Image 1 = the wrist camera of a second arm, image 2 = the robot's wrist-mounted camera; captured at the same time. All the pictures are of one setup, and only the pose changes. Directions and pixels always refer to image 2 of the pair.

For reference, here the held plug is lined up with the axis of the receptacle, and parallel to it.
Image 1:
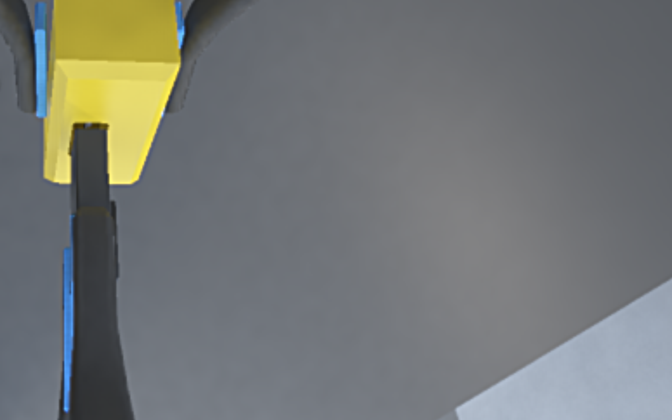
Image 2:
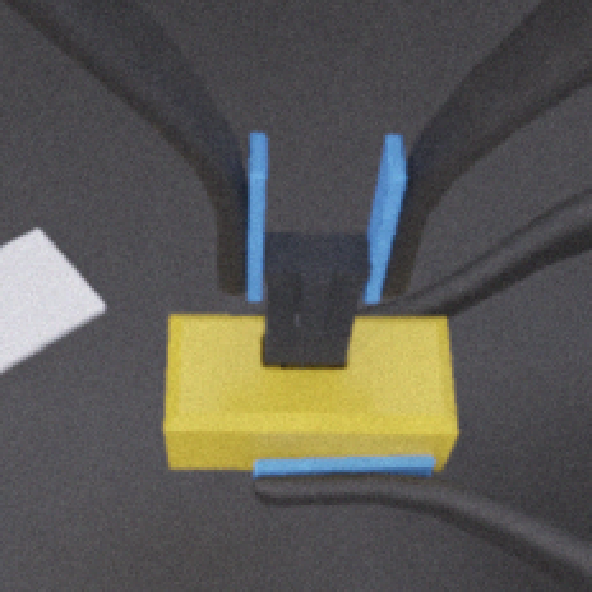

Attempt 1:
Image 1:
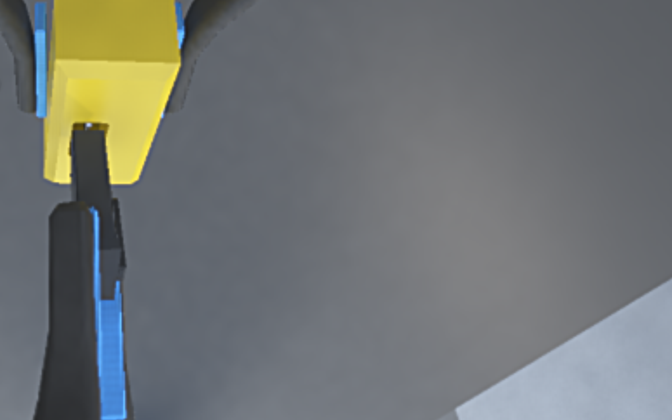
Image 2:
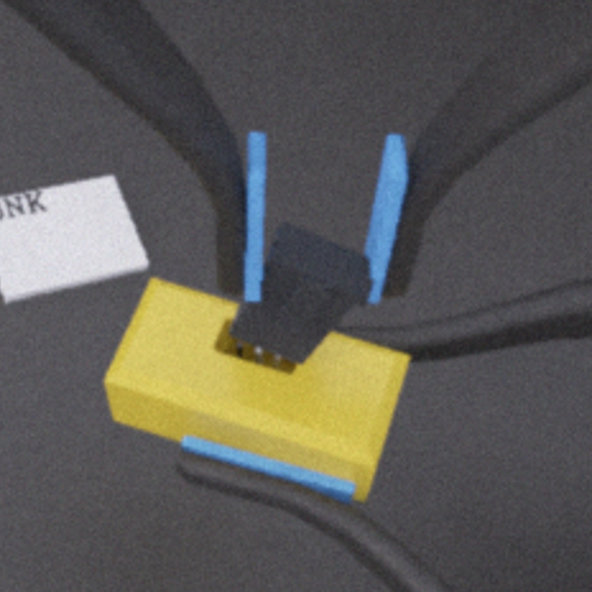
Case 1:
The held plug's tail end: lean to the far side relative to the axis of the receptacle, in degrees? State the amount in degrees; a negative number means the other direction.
-5
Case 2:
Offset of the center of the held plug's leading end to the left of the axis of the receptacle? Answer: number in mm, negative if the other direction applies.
-1.6
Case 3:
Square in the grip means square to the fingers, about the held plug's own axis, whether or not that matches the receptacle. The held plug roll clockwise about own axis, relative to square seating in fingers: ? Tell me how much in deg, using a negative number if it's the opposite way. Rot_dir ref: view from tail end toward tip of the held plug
18
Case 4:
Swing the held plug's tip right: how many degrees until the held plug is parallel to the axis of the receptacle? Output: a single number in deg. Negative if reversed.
15
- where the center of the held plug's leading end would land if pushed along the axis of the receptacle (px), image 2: (269, 346)
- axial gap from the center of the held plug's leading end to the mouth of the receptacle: 3.4 mm
